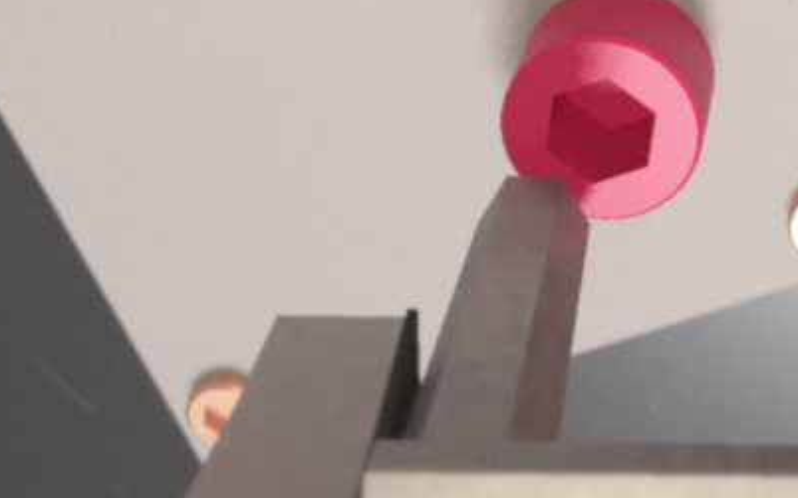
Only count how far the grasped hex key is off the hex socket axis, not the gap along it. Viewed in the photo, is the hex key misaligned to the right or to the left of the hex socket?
Left
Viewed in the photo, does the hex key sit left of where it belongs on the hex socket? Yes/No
Yes
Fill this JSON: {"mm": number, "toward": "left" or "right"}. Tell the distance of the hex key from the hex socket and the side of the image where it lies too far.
{"mm": 3, "toward": "left"}
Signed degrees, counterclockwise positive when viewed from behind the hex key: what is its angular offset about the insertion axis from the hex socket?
-23
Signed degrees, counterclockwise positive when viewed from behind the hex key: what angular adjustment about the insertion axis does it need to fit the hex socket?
+23
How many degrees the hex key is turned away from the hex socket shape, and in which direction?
23° clockwise
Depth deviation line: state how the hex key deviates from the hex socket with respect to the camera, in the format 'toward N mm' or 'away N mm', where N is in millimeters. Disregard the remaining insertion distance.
away 7 mm
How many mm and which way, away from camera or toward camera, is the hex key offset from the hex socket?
7 mm away from the camera.
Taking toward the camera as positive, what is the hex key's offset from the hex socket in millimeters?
-7 mm
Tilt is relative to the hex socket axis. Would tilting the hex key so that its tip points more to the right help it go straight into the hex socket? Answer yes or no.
yes
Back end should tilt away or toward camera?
away
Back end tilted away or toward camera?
toward
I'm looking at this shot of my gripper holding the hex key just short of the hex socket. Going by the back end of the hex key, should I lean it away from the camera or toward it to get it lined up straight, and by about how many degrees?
Away from the camera, 13°
